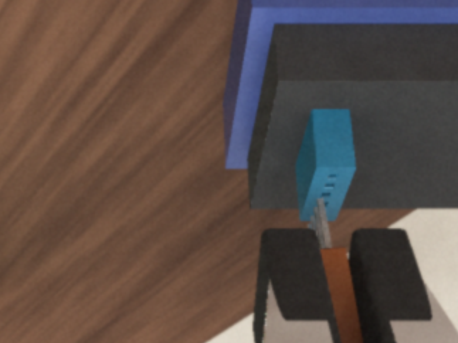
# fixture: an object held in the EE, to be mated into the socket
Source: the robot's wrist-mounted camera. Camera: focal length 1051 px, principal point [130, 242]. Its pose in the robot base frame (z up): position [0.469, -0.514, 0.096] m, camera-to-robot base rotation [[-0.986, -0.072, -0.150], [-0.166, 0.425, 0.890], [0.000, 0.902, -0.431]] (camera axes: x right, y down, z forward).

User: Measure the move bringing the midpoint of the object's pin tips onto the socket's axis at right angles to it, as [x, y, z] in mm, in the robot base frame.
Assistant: [-0.5, -4.0, 0.0]

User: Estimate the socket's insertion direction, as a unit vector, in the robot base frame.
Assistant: [0.00, 0.00, -1.00]

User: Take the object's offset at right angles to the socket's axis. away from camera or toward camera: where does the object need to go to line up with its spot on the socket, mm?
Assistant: toward camera, 4 mm

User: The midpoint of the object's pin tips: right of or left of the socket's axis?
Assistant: Left

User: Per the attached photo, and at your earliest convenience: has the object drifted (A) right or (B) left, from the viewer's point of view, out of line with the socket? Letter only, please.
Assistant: B

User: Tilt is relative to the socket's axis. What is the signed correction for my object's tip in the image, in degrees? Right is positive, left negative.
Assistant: 4°

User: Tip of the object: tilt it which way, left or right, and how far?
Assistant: 4° to the right

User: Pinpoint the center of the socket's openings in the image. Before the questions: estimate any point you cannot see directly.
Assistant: [326, 195]

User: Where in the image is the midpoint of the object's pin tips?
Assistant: [313, 216]

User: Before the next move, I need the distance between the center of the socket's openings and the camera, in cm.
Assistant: 14.3 cm

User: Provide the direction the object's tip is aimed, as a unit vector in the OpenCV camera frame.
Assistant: [-0.08, -0.91, 0.41]

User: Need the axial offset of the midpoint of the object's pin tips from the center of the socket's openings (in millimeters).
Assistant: 1 mm

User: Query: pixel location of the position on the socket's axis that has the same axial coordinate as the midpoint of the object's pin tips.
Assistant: [327, 203]

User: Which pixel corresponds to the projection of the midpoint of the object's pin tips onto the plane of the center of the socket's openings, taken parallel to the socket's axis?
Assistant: [313, 208]
